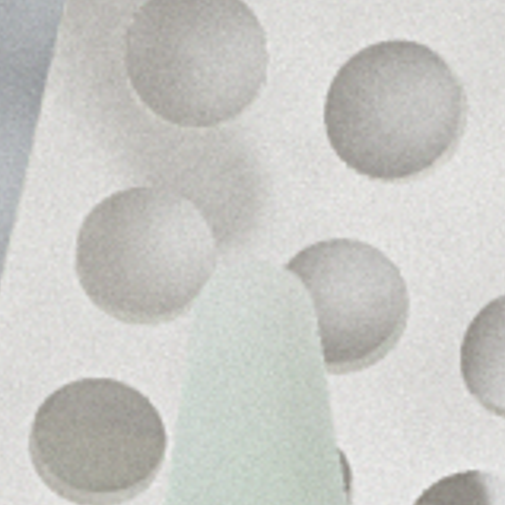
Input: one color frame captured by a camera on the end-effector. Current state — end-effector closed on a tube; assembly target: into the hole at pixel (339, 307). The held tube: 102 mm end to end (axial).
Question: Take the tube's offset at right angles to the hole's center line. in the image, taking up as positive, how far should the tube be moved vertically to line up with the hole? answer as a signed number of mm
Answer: -2.5 mm
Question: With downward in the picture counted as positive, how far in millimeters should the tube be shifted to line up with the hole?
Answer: +2.5 mm
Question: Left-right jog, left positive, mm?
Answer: -11.9 mm
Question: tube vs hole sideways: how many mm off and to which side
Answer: 11.9 mm, left
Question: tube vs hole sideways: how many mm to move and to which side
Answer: 11.9 mm, right
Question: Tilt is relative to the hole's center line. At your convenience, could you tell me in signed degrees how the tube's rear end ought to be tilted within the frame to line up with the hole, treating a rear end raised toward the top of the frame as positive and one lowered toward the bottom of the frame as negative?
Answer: +2°
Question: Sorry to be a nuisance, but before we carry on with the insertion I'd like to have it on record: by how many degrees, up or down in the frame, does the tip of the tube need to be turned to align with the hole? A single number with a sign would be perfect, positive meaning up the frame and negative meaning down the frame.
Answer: -2°
